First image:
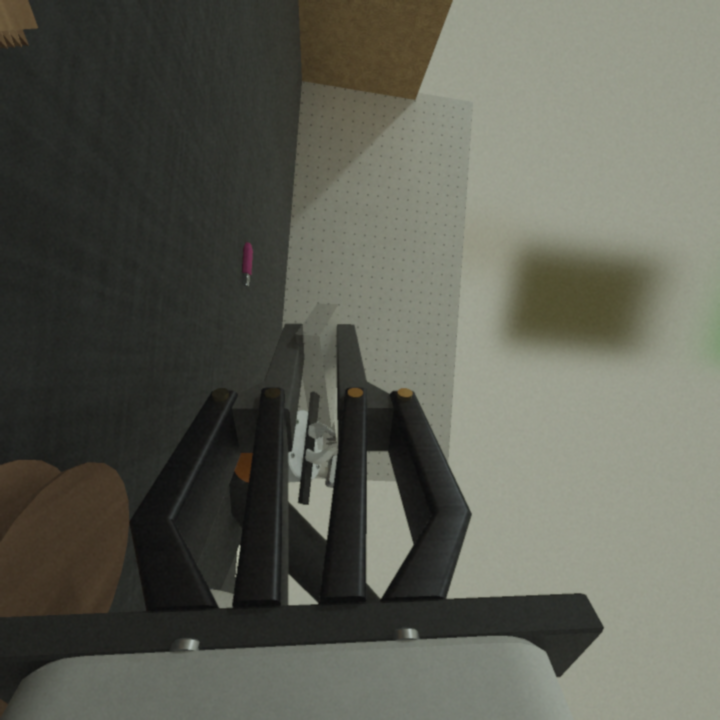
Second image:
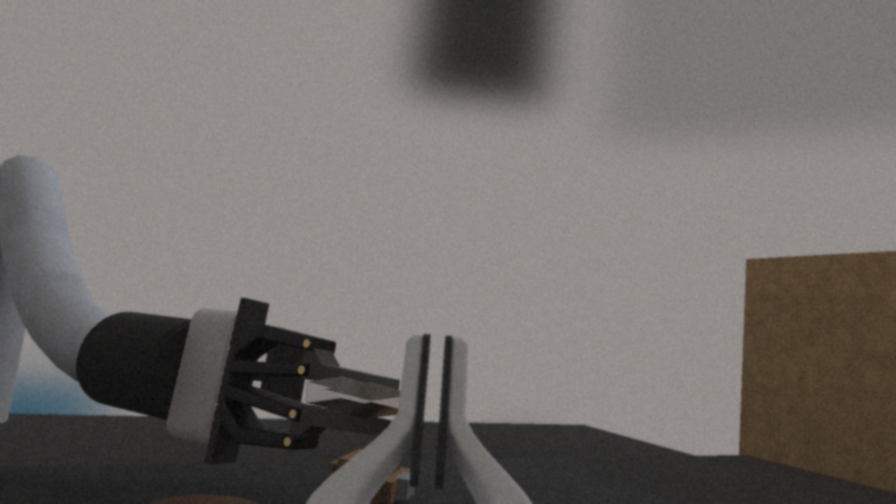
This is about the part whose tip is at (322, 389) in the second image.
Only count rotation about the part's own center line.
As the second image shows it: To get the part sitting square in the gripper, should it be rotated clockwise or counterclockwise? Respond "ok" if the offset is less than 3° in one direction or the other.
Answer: clockwise

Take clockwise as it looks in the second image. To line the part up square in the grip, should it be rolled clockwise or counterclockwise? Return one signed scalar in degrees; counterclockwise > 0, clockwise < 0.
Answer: -15

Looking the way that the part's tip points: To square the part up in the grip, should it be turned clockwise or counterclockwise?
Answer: counterclockwise

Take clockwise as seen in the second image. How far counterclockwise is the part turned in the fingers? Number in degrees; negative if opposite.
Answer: 15
